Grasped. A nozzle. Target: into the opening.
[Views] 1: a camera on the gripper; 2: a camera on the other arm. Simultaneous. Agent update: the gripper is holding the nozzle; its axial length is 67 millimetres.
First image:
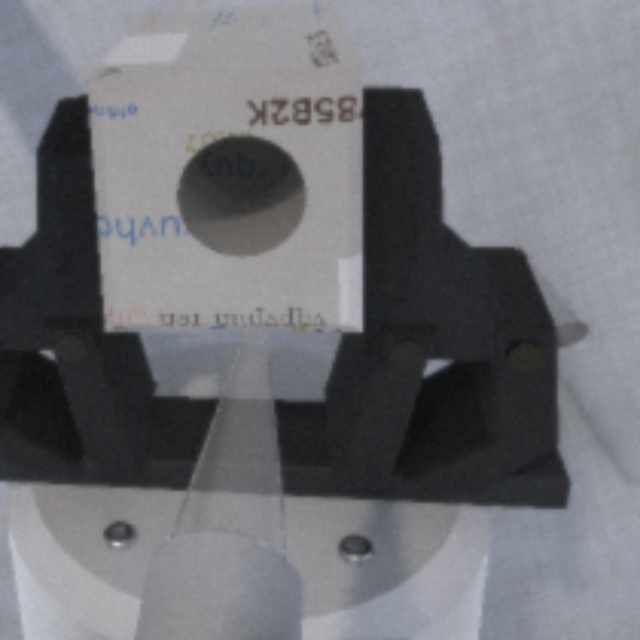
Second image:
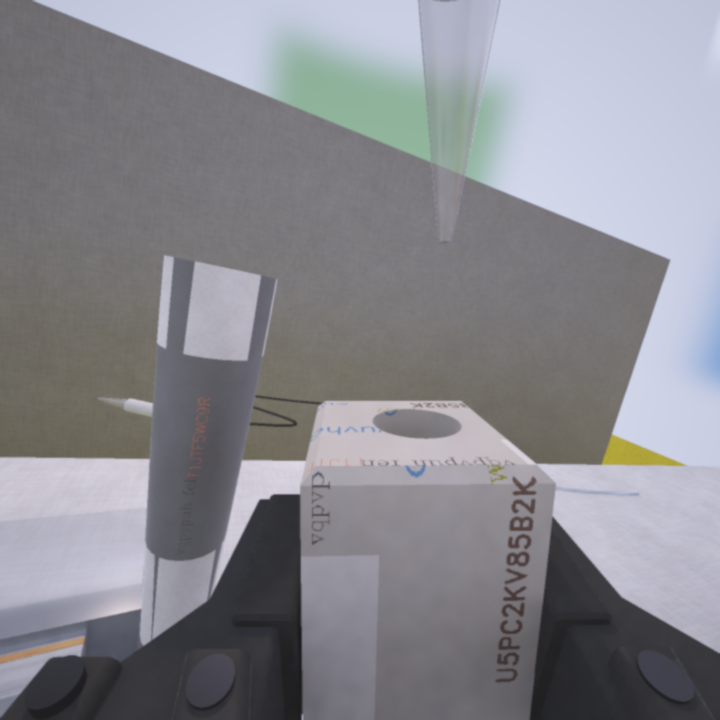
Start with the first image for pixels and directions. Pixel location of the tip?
(256, 330)
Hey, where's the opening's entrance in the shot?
(240, 197)
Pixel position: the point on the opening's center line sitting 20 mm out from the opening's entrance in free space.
(236, 252)
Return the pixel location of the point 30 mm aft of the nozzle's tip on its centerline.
(221, 605)
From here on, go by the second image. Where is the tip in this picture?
(444, 242)
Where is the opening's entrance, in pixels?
(416, 422)
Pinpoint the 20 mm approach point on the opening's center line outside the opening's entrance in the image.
(421, 302)
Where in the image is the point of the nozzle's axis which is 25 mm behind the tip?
(458, 7)
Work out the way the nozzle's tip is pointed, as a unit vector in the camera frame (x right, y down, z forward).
[0.05, 0.88, 0.46]
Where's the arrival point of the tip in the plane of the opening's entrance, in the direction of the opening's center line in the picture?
(434, 432)
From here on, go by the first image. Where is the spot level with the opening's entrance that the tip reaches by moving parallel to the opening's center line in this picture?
(259, 235)
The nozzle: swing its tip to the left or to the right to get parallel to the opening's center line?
left
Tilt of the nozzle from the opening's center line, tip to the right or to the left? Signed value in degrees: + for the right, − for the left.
3
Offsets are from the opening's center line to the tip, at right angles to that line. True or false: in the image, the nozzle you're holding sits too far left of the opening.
False
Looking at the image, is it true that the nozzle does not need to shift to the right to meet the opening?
Yes
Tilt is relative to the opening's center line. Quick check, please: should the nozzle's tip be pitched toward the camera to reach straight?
No
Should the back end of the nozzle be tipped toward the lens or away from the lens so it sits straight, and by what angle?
Toward the lens, 19°
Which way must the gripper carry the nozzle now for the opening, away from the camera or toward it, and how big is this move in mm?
Toward the camera, 4.6 mm.
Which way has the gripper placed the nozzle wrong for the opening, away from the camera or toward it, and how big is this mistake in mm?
Away from the camera, 4.6 mm.
